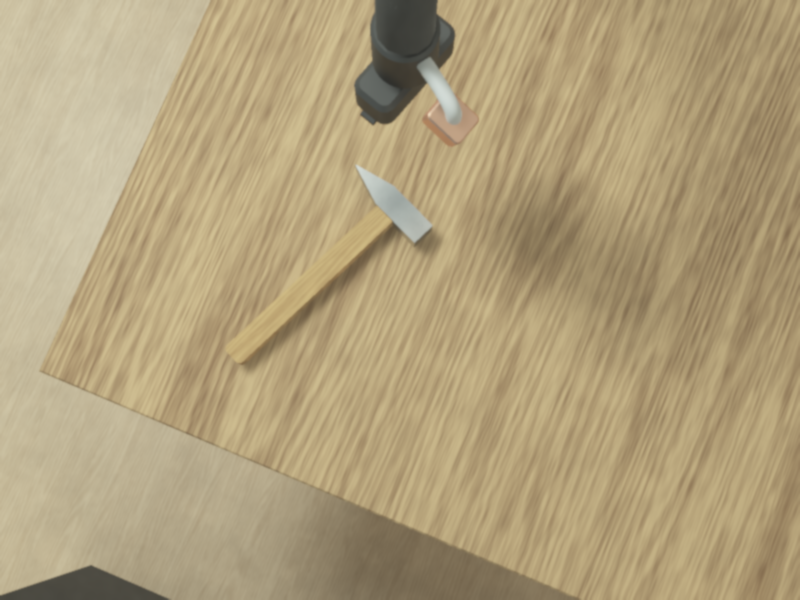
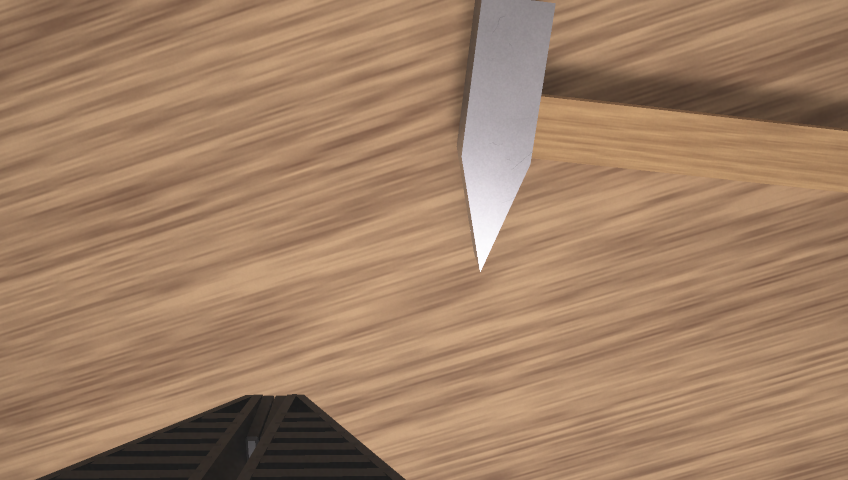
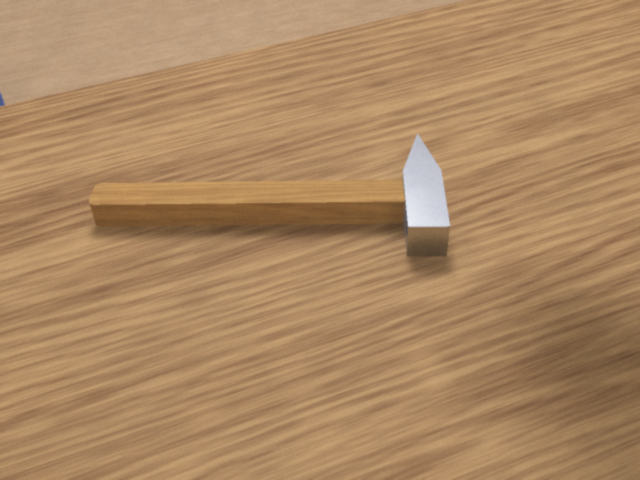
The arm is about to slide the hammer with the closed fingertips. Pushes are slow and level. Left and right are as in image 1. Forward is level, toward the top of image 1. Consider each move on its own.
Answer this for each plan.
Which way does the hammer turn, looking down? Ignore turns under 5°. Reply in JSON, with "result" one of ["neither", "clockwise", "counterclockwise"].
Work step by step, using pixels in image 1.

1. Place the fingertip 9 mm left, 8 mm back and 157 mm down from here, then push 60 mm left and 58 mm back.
Center of mass: (385, 218)
Path: (396, 149) to (341, 200)
Looking along the push, its line passes 47 mm right of the center of mass.
Pushing on the right turns it counterclockwise.
Answer: {"result": "counterclockwise"}

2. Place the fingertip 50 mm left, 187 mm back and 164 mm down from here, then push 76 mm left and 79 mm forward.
Center of mass: (385, 218)
Path: (358, 310) to (289, 239)
Looking along the push, its line passes 92 mm left of the center of mass.
Pushing on the left turns it clockwise.
Answer: {"result": "clockwise"}

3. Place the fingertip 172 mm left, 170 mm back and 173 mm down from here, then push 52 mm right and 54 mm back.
Center of mass: (385, 218)
Path: (247, 296) to (294, 345)
Looking along the push, its line passes 168 mm right of the center of mass.
Pushing on the right turns it counterclockwise.
Answer: {"result": "counterclockwise"}

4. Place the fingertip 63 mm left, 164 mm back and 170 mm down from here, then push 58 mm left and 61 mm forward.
Center of mass: (385, 218)
Path: (346, 290) to (294, 235)
Looking along the push, its line passes 86 mm left of the center of mass.
Pushing on the left turns it clockwise.
Answer: {"result": "clockwise"}

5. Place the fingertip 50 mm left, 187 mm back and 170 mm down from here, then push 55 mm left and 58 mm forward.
Center of mass: (385, 218)
Path: (358, 311) to (308, 259)
Looking along the push, its line passes 93 mm left of the center of mass.
Pushing on the left turns it clockwise.
Answer: {"result": "clockwise"}
